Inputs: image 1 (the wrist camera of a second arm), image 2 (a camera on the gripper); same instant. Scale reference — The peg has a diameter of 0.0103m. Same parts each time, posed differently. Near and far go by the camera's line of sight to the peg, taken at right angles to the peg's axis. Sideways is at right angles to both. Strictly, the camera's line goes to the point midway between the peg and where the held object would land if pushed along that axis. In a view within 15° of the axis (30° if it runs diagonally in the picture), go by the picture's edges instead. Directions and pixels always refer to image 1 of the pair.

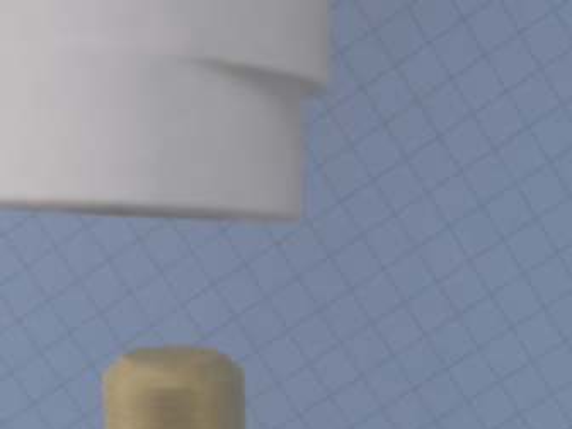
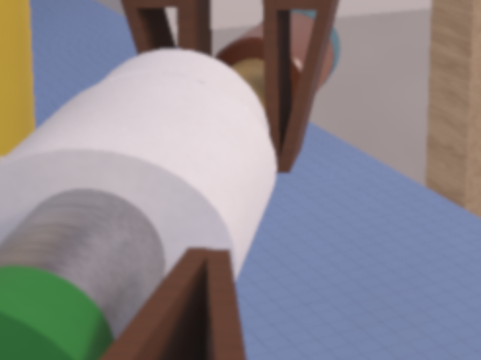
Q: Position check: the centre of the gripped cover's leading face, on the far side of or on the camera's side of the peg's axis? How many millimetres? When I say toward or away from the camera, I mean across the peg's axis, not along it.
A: Camera's side, 2.9 mm

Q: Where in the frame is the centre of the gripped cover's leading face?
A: [148, 214]

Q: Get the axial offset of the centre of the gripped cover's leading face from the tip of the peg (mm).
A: 10.8 mm

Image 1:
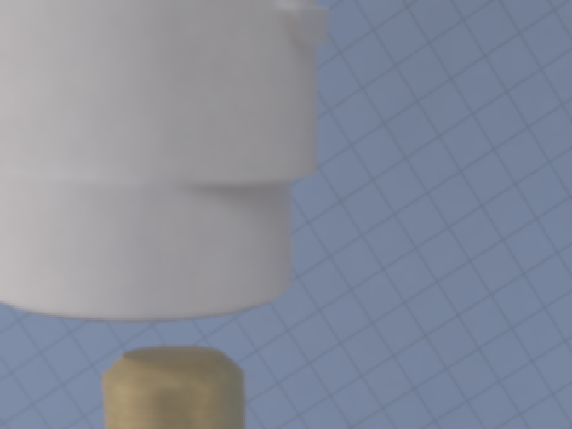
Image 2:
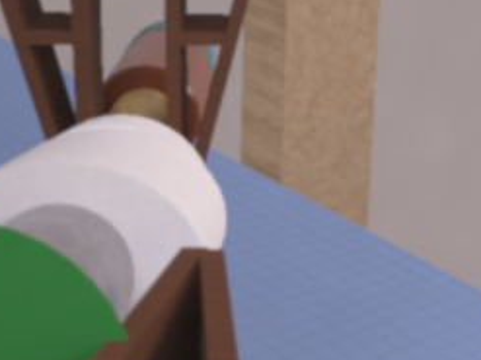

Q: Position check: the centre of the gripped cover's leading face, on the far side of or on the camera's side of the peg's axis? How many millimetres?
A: Far side, 0.7 mm

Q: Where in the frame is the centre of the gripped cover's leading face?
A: [146, 282]

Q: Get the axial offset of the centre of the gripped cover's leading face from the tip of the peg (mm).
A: 5.5 mm
